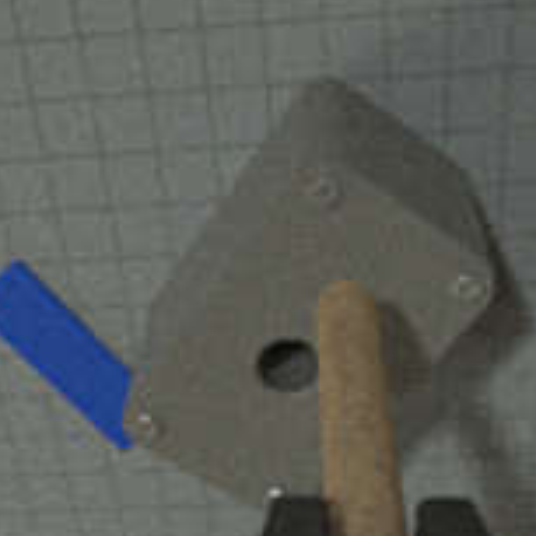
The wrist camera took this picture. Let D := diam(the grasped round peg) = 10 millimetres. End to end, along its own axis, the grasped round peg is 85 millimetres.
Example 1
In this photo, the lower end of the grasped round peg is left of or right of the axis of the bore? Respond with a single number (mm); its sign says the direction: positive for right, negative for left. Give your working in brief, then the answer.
Tip at [346, 307], bore at [289, 368]
Gap along the axis ≈ 16.3 mm
Pushed straight in, it lands at [345, 260]
Its miss has a component of 55.1 px right
Scale that way ≈ 5.57 px/mm
Offset = 55.1 / 5.57 = 9.9 mm
Answer: +9.9

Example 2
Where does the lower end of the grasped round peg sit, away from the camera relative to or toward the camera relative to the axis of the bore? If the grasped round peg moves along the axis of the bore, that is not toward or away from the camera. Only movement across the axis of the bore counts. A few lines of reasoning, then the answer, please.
Tip at [346, 307], bore at [289, 368]
Gap along the axis ≈ 16.3 mm
Pushed straight in, it lands at [345, 260]
Its miss has a component of 107.0 px toward the camera
Scale that way ≈ 4.89 px/mm
Offset = 107.0 / 4.89 = 21.9 mm
Answer: Toward

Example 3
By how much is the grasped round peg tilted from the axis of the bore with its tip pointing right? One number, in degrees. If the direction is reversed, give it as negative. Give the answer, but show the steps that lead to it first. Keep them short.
Tip at [346, 307]
50 mm back along its center line: [364, 499]
If it were straight, that would be at [354, 502]
The difference has a component of 9.6 px right
At about 7.85 px/mm, that's 9.6 / 7.85 = 1.2 mm
Its tail end leans asin(1.2 / 50) = 1° that way, so its tip points left
Answer: -1
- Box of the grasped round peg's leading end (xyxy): [316, 279, 377, 334]
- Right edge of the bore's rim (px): [321, 368]
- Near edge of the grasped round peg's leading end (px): [347, 279]
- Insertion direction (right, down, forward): [0.04, -0.63, 0.77]
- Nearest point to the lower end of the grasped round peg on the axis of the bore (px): [287, 418]
